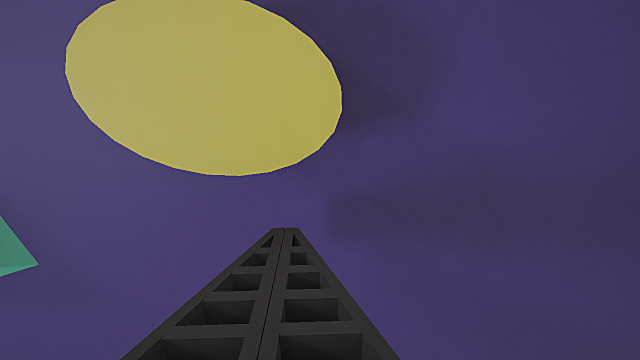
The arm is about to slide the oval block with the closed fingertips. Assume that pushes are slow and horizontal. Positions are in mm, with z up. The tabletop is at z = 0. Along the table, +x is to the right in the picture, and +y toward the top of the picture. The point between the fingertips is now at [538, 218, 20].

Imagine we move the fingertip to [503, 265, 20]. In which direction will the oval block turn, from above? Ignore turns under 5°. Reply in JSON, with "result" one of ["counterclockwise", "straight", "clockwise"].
{"result": "clockwise"}
